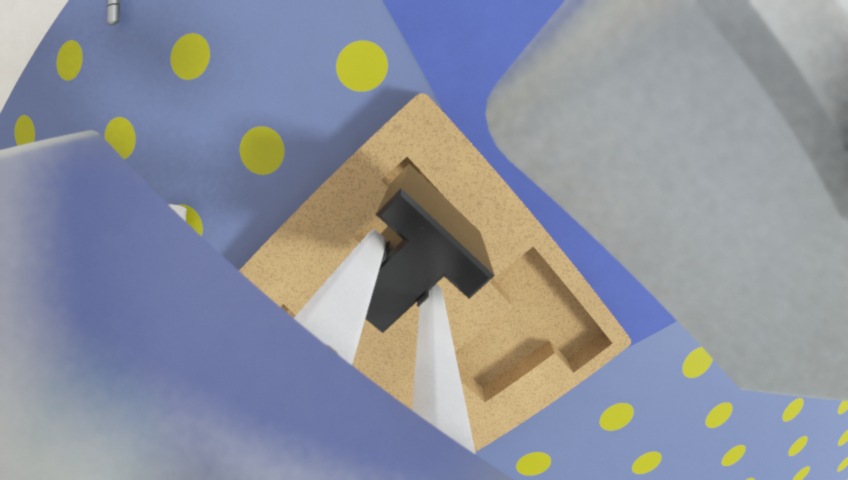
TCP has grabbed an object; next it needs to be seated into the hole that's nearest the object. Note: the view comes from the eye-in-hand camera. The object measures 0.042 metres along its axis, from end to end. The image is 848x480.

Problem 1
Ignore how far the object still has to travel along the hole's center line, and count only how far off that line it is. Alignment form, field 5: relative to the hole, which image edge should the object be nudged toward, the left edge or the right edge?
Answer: Left edge
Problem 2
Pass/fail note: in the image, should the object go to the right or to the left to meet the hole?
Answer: To the left
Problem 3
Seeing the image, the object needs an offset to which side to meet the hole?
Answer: The left
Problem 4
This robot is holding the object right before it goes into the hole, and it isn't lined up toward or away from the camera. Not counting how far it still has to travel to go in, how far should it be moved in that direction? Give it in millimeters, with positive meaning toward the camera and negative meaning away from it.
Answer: -4.0 mm
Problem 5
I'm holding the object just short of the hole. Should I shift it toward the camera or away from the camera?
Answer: I should shift it away from the camera.
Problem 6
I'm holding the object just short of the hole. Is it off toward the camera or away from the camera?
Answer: It's off toward the camera.
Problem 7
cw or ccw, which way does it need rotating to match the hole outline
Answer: cw
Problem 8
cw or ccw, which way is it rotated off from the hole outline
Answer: ccw
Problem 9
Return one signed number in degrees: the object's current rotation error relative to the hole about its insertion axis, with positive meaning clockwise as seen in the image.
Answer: -3.8
